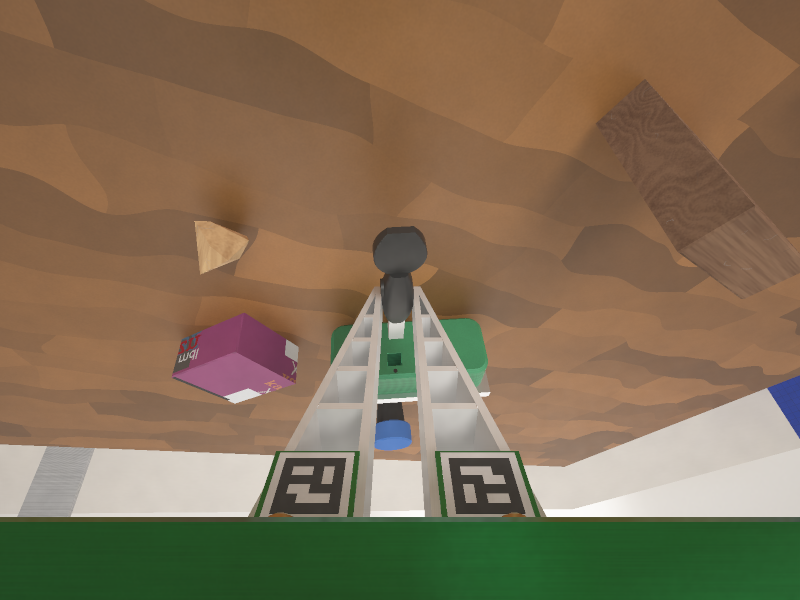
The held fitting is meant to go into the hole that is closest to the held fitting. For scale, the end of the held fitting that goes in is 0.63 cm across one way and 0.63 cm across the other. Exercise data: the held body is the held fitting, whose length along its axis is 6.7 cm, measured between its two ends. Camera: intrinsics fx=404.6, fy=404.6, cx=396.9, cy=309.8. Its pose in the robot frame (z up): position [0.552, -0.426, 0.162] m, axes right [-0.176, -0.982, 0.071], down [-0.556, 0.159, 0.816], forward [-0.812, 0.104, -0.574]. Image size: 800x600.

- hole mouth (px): (394, 359)
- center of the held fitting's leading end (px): (395, 332)
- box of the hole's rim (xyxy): [387, 352, 401, 365]
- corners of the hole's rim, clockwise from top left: (387, 353), (400, 352), (401, 364), (388, 365)
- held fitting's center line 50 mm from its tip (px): (399, 264)
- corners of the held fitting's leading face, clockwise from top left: (387, 326), (401, 325), (403, 338), (388, 339)
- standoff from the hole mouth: 27 mm
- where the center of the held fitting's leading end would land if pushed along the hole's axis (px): (395, 361)

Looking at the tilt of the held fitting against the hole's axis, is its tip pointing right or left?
left

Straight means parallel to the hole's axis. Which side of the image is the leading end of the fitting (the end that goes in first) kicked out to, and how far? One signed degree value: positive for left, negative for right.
2°

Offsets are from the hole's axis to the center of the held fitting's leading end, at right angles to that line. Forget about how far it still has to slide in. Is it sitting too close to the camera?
Yes

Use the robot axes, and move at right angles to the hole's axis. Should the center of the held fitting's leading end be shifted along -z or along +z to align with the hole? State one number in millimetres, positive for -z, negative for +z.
+2

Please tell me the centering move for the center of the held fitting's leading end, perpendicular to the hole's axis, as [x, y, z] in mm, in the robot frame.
[0.1, 0.4, -1.6]

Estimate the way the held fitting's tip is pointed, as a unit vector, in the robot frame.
[-0.98, 0.20, -0.08]

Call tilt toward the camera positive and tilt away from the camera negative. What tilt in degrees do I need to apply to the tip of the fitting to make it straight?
+5°

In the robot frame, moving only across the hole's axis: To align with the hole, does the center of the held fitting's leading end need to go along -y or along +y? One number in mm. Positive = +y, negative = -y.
0

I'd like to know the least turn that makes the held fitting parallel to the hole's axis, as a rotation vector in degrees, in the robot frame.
[1, 5, 1]
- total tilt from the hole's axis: 5°
